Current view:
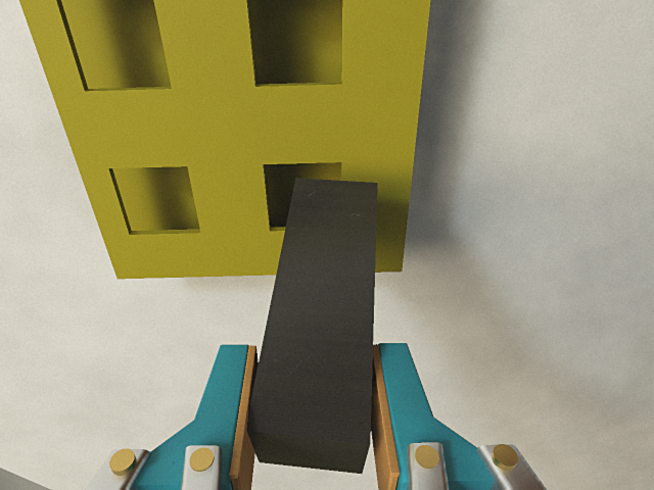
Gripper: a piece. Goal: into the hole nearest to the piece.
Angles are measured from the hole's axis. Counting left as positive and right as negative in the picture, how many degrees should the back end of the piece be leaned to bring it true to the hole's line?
-7°
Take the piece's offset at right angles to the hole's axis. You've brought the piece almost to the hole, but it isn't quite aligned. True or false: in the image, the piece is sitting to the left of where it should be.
False
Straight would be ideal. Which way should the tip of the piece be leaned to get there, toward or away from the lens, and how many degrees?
Away from the lens, 16°
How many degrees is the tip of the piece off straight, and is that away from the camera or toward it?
16°, toward the camera
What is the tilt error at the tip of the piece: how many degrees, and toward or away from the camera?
16° toward the camera
